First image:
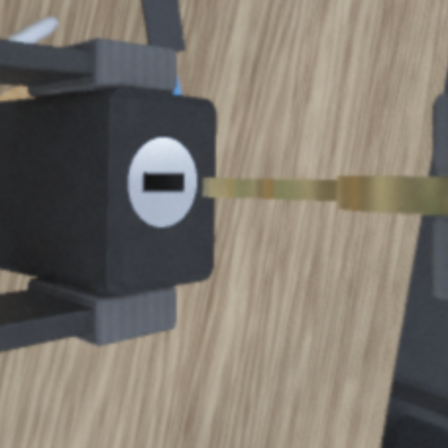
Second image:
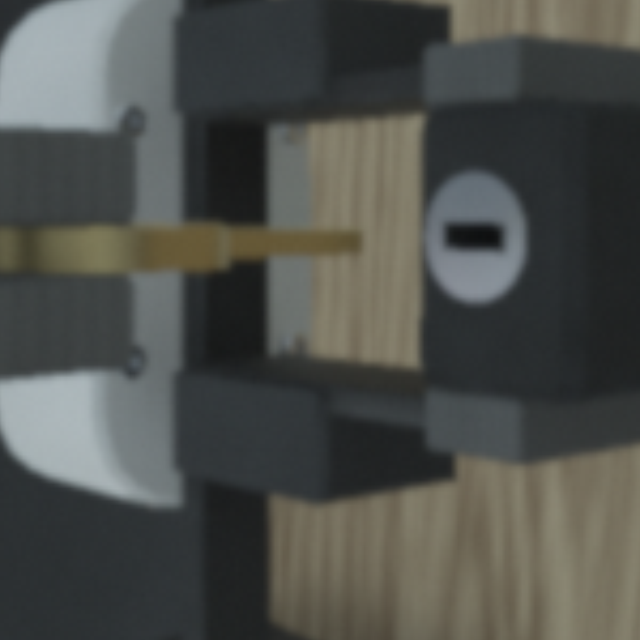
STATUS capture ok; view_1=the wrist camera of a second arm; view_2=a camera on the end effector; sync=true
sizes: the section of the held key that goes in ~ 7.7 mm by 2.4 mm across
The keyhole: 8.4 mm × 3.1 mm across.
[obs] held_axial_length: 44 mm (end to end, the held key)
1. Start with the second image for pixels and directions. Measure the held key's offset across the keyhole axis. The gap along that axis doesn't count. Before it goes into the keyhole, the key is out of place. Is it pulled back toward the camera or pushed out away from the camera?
Pushed out
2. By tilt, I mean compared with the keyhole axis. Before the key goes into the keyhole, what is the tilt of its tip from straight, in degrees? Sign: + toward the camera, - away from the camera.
-4°
